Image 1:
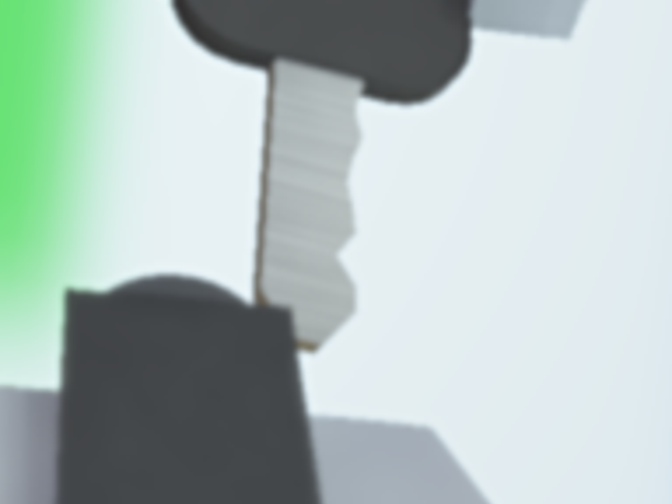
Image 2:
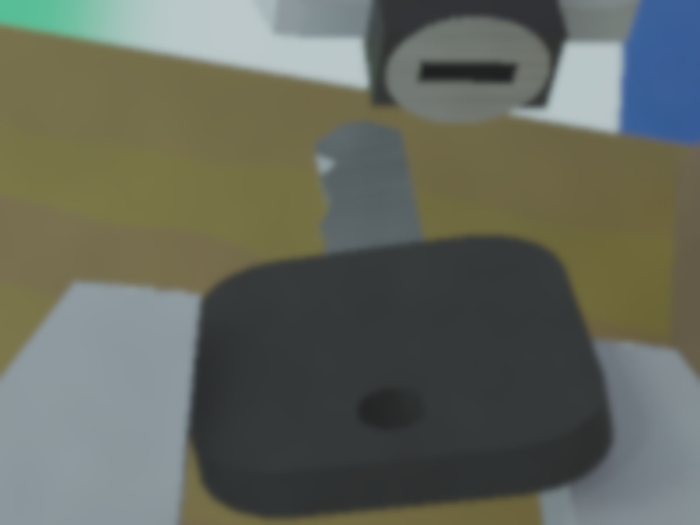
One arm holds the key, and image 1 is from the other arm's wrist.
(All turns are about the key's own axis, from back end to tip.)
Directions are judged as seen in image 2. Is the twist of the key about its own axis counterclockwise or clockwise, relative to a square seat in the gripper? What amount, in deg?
Counterclockwise, 15 degrees
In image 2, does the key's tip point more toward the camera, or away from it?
Away
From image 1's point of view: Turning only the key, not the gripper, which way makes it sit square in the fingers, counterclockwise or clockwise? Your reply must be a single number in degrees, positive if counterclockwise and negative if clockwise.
15
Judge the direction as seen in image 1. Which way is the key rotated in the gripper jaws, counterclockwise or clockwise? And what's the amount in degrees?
Clockwise, 15 degrees
